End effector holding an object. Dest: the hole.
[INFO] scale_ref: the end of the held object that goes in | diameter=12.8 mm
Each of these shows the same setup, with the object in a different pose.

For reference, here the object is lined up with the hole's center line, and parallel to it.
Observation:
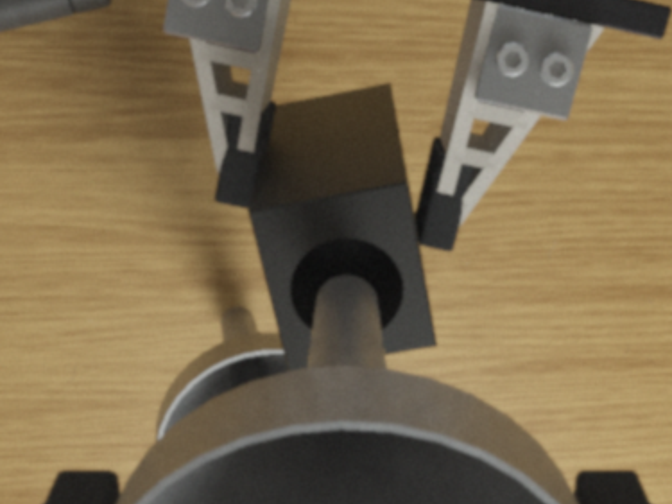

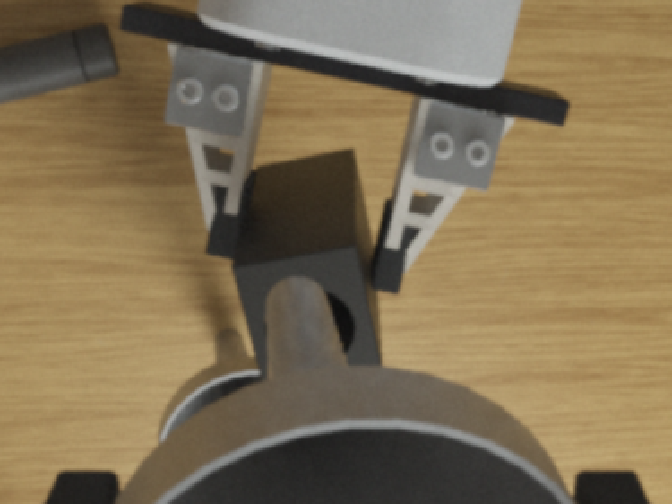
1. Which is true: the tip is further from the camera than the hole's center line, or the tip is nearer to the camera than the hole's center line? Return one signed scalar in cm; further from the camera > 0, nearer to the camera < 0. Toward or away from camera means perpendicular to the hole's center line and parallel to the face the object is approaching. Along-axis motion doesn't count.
-2.70

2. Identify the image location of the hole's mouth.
(310, 329)

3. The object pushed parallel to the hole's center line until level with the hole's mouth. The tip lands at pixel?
(305, 213)

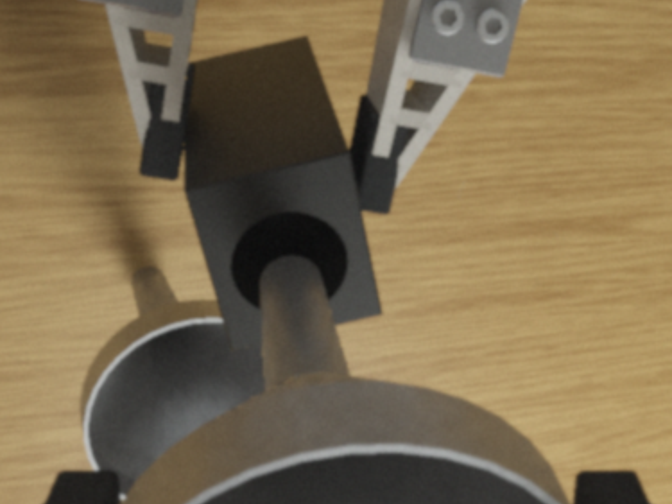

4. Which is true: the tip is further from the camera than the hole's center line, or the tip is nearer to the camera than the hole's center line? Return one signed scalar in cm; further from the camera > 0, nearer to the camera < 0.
0.22

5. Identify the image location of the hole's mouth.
(289, 265)

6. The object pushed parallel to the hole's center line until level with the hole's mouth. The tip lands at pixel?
(289, 277)

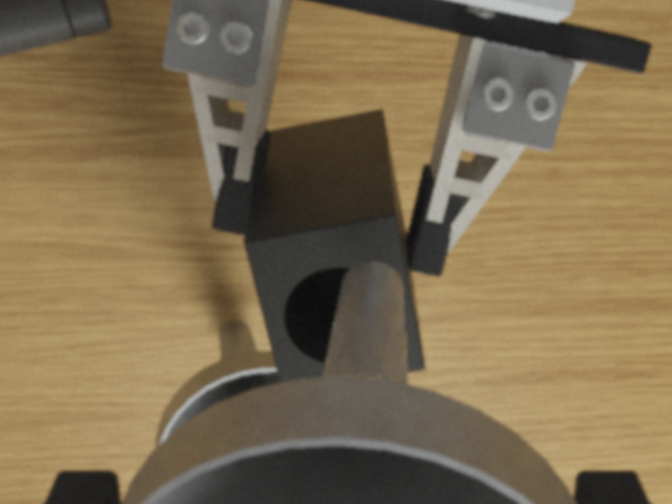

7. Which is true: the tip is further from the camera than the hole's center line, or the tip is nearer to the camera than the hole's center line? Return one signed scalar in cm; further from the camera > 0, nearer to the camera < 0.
-1.00

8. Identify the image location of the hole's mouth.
(338, 317)

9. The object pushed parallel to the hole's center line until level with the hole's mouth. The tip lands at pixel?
(371, 265)

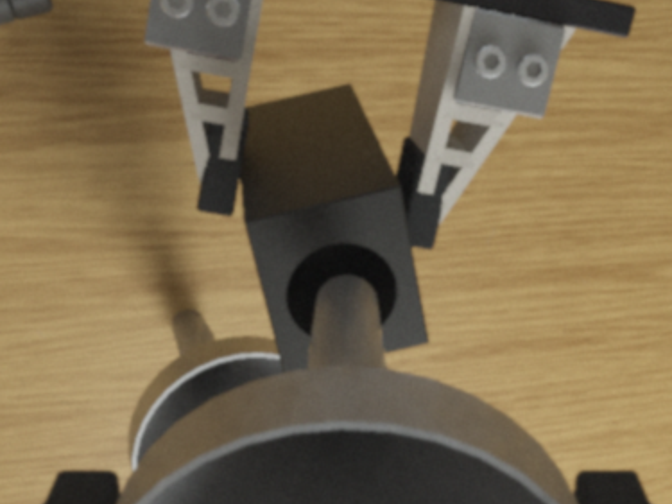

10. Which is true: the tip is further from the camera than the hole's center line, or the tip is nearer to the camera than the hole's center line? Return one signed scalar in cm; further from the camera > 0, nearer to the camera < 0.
-0.18

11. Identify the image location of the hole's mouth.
(341, 294)

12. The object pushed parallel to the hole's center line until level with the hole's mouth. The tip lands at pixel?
(342, 285)

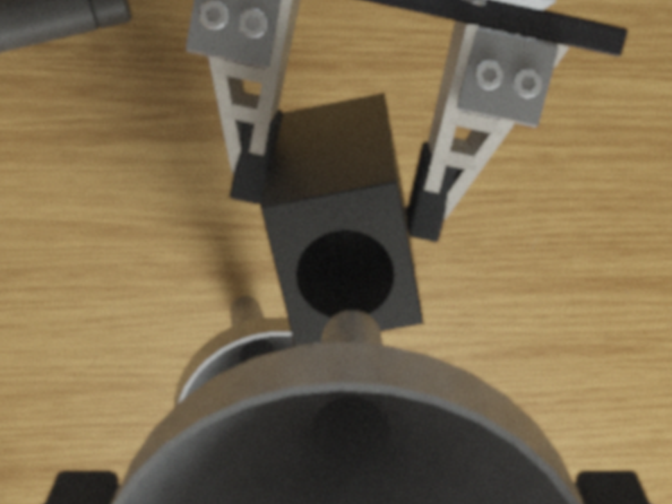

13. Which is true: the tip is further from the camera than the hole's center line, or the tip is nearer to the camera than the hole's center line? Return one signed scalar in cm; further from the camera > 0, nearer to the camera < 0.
-0.19

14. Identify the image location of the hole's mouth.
(345, 275)

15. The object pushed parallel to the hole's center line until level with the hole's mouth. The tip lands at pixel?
(351, 266)

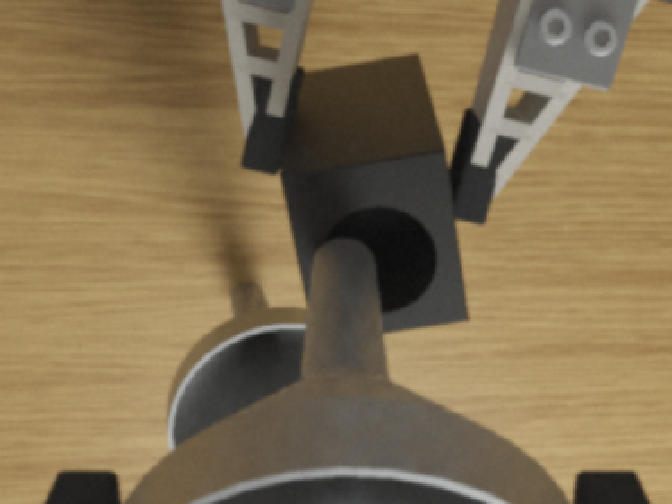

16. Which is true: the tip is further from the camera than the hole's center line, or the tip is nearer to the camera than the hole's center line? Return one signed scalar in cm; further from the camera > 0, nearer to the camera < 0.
-0.07

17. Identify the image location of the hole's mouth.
(378, 261)

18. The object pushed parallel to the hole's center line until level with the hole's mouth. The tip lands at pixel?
(343, 258)

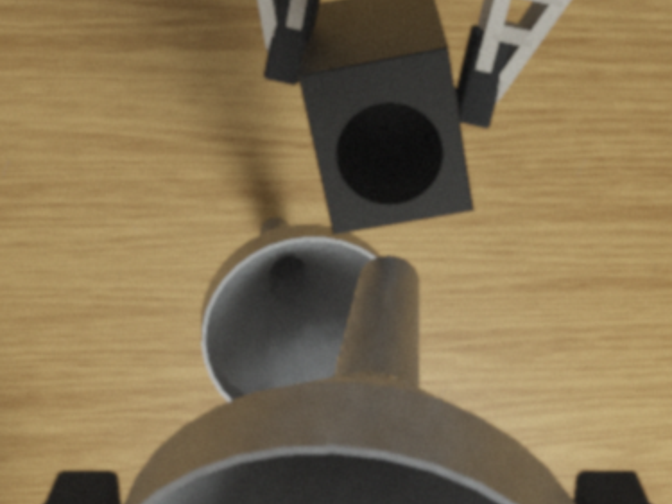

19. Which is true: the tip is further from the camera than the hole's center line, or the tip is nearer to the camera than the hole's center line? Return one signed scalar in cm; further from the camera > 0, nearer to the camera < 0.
1.39

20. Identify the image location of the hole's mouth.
(389, 154)

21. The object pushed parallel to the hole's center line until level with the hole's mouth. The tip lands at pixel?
(387, 224)
